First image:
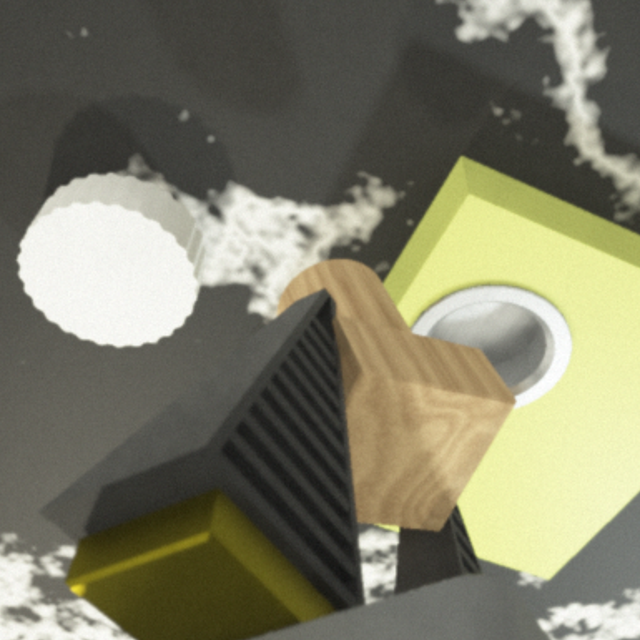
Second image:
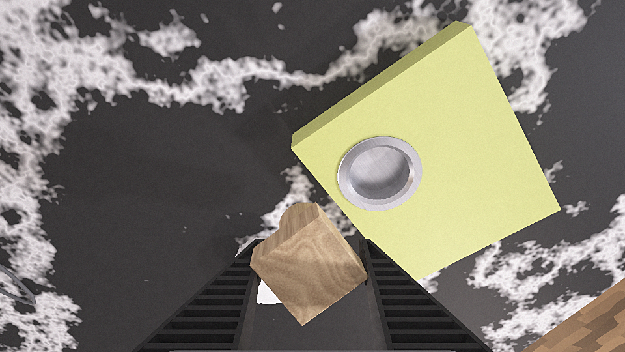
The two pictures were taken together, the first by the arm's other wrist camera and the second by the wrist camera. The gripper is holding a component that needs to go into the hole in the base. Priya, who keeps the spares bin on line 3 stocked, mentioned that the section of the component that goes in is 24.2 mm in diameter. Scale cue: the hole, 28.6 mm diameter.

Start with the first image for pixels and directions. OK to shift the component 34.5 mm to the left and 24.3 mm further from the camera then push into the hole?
Not yet. That move goes the wrong way. Swing the component's rear end 17° to the left and 3° further from the camera, pivoting on its leading end. Move the component 34.5 mm to the right and 24.3 mm further from the camera. Then push it straight in.
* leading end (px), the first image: (331, 308)
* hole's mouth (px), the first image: (487, 354)
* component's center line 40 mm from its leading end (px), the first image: (389, 427)
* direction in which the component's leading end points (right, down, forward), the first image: [-0.28, -0.48, 0.83]
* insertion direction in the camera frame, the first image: [0.02, -0.57, 0.82]
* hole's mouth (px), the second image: (379, 176)
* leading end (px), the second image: (304, 226)
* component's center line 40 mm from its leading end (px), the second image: (309, 262)
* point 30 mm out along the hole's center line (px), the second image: (392, 212)
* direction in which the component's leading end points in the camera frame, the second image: [-0.07, -0.20, 0.98]
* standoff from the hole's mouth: 9.7 mm
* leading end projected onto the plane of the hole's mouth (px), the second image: (304, 215)
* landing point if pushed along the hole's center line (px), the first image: (333, 282)
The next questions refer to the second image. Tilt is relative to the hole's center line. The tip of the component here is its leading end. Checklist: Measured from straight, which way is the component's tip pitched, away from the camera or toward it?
The tip is pitched 16° away from the camera.
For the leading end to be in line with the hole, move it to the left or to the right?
right
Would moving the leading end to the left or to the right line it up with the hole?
right
